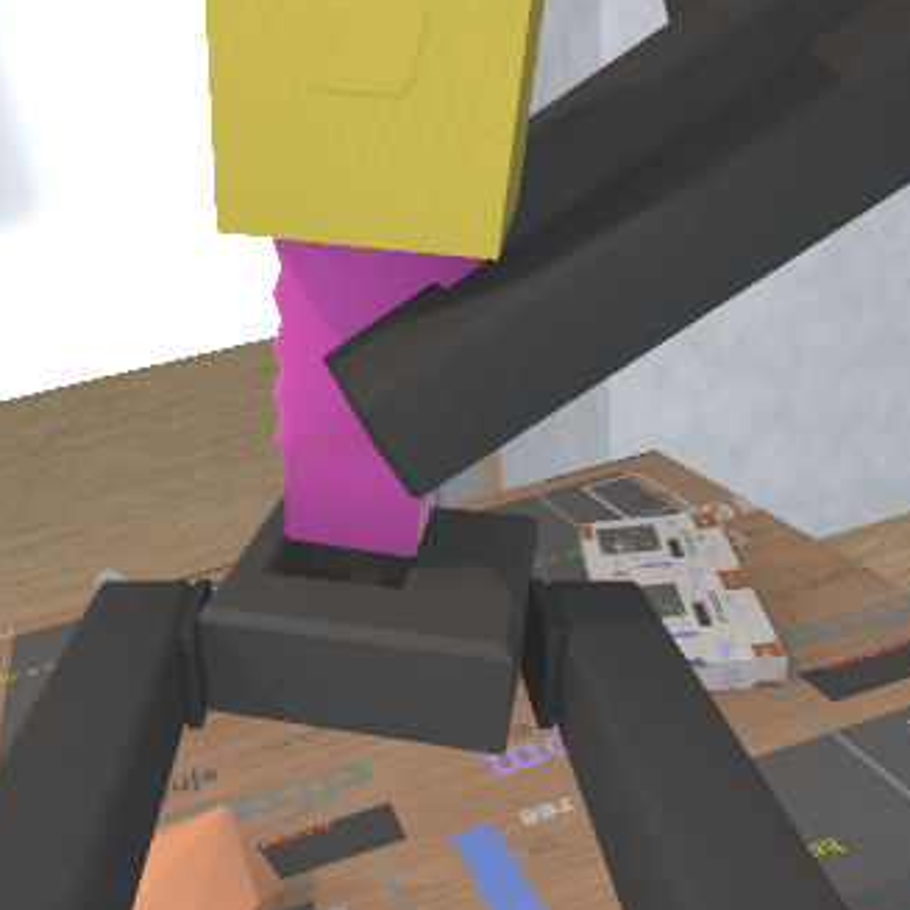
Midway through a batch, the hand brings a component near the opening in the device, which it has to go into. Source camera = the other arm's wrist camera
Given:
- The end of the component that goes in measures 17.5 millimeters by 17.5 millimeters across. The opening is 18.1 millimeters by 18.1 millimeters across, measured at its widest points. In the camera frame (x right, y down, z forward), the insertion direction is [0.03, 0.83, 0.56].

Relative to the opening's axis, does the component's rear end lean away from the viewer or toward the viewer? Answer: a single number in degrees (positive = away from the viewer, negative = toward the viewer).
-2

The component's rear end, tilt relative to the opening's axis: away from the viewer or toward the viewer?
Toward

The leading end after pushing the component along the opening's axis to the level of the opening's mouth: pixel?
(364, 532)

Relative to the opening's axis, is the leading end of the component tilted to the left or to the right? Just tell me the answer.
Left

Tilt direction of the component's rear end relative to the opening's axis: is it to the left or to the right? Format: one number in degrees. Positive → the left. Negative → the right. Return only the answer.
-4

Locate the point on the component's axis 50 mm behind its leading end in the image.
(384, 108)

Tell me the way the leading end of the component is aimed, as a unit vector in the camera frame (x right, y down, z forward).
[-0.04, 0.81, 0.59]

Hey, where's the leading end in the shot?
(363, 517)

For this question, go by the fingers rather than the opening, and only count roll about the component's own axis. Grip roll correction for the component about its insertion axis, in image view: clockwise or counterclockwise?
counterclockwise

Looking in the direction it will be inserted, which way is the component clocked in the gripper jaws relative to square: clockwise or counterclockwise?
Clockwise

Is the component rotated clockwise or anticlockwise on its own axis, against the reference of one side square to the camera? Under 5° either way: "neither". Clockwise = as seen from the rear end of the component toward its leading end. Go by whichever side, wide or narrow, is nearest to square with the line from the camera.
Clockwise

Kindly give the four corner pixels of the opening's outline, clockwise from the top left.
(307, 507), (428, 519), (401, 585), (267, 570)

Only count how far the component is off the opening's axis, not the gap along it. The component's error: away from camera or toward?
Away from the camera.

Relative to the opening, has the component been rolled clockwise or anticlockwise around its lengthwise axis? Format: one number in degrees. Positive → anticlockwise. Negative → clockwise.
2

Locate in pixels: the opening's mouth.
(351, 543)

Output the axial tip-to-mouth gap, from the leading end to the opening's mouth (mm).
2 mm
